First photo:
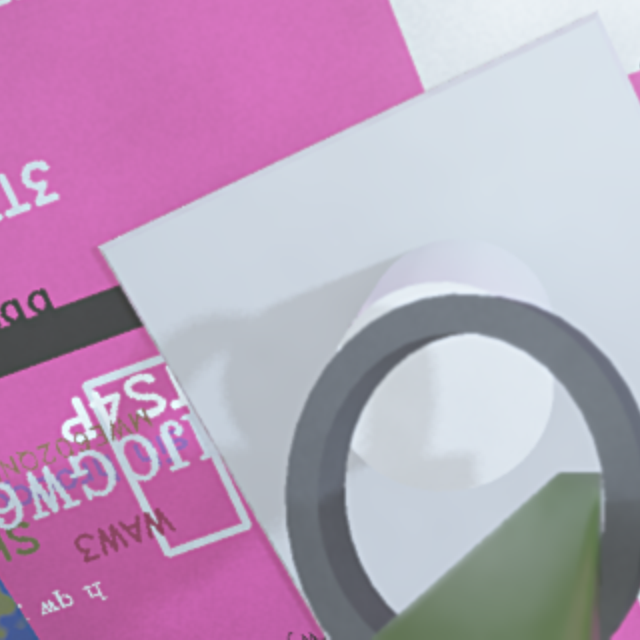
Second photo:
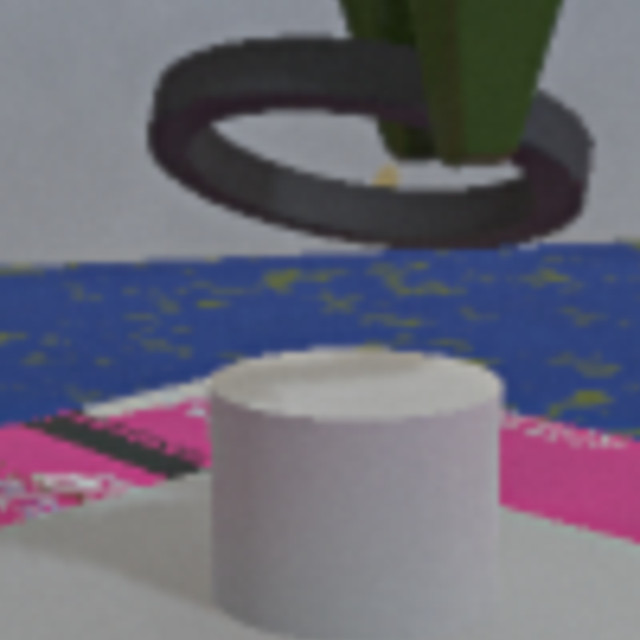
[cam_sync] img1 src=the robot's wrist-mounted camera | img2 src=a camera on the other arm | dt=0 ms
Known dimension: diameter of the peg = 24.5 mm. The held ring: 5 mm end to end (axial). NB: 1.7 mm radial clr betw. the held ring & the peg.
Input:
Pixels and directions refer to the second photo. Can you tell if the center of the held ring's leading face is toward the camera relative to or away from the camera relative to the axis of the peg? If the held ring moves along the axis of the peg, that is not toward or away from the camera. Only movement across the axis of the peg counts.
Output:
toward
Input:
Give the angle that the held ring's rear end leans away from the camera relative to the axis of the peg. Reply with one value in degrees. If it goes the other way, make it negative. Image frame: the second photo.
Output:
27.7
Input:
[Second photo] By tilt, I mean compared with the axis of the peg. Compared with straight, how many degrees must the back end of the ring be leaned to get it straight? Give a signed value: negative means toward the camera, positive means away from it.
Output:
-27.7°
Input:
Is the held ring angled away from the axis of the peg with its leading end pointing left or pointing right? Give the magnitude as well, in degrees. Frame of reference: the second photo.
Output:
left, 9.2°
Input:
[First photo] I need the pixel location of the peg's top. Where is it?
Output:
[442, 389]
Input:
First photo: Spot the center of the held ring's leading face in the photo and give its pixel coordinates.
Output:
[476, 487]
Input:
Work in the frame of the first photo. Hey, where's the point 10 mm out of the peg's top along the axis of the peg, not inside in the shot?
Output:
[430, 429]
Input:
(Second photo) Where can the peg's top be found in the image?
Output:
[353, 381]
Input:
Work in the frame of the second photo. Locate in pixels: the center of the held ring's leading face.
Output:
[359, 179]
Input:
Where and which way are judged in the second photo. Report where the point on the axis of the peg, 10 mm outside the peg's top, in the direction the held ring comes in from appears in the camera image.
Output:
[354, 266]
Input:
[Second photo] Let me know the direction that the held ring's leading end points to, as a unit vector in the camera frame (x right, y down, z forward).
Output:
[-0.21, 0.96, -0.18]
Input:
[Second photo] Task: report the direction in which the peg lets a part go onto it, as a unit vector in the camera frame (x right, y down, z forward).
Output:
[0.04, 0.97, 0.25]
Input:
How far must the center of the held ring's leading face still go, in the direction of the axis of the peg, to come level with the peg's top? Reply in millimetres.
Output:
18 mm
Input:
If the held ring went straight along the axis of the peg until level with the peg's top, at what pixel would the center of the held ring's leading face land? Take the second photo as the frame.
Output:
[357, 398]
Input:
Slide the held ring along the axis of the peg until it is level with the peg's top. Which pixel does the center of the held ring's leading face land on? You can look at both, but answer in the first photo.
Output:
[490, 404]
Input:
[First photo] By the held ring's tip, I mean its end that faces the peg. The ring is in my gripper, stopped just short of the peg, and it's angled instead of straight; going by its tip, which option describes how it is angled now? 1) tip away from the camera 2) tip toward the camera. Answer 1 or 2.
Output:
1
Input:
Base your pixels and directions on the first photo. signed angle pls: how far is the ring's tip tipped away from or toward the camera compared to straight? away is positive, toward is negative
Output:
+14.9°
